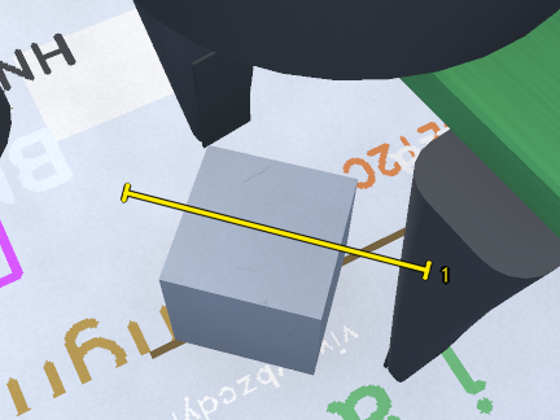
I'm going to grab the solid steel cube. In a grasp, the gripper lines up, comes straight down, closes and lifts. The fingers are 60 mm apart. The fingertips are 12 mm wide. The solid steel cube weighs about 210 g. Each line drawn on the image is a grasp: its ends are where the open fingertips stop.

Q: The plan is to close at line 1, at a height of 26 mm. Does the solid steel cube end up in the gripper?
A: Yes.
